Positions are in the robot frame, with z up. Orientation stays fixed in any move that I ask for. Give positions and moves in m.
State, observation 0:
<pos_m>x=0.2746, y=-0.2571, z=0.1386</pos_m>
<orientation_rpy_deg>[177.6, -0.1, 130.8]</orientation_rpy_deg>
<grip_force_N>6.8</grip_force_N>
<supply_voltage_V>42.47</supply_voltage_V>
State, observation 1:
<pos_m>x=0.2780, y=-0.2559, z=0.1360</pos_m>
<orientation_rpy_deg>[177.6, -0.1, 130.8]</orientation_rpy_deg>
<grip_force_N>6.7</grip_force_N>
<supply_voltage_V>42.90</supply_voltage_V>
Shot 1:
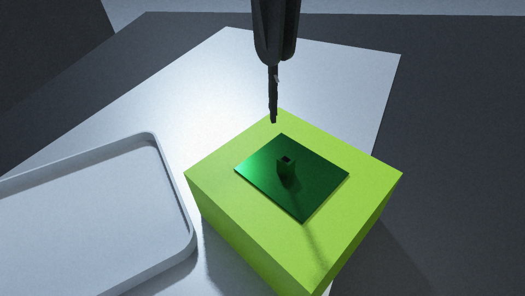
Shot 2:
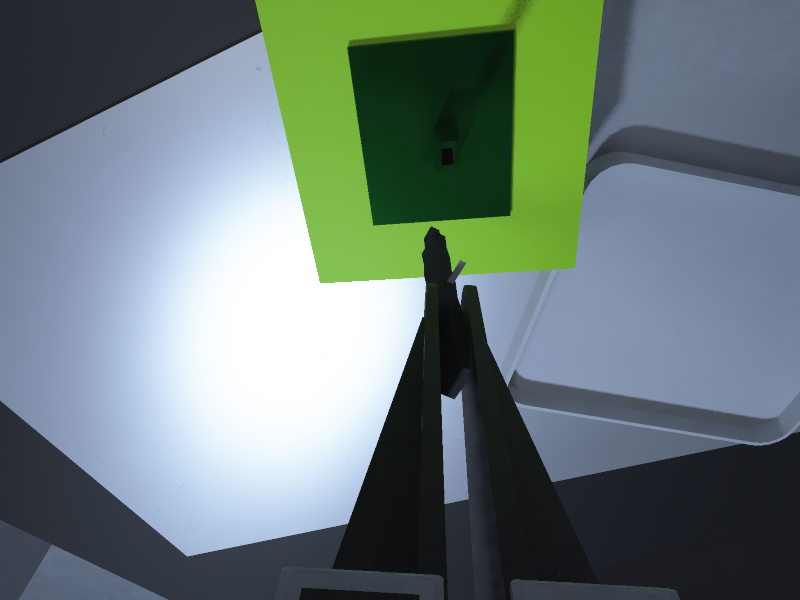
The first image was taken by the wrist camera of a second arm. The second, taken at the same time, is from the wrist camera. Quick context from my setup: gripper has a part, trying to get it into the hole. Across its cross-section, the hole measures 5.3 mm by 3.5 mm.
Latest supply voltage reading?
42.90 V

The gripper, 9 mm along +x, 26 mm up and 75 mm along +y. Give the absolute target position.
x=0.2870, y=-0.1809, z=0.1620

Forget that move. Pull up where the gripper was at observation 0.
x=0.2746, y=-0.2571, z=0.1386

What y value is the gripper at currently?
-0.2559
